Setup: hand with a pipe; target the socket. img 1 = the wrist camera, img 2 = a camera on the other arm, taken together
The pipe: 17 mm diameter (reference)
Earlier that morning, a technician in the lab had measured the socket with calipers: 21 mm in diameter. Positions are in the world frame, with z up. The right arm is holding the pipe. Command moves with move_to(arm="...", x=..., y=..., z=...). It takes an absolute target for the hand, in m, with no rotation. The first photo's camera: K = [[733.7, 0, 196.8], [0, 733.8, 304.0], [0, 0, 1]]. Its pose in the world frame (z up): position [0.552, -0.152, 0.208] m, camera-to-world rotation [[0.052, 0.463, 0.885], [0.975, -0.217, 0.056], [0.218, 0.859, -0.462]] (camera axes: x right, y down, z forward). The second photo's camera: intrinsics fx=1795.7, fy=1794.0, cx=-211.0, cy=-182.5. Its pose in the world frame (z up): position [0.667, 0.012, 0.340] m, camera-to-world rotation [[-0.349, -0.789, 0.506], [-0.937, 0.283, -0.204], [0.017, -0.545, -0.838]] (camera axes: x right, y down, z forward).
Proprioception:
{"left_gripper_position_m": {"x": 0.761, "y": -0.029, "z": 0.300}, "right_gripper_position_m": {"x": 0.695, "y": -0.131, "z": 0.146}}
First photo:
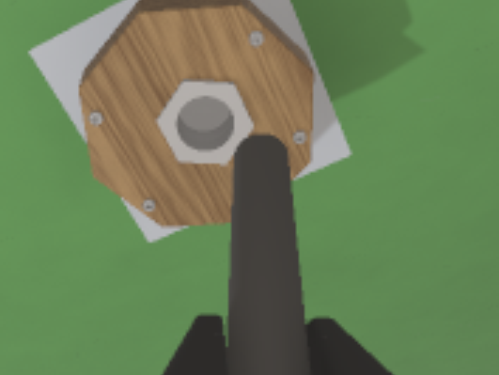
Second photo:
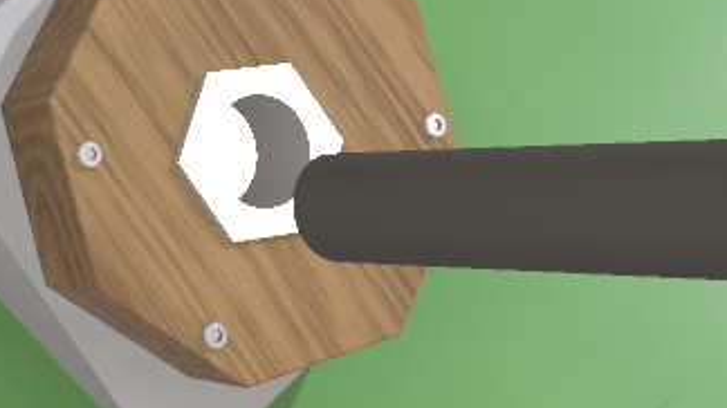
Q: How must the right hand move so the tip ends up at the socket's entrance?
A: move_to(arm="right", x=0.719, y=-0.141, z=0.107)
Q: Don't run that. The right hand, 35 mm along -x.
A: move_to(arm="right", x=0.660, y=-0.131, z=0.146)
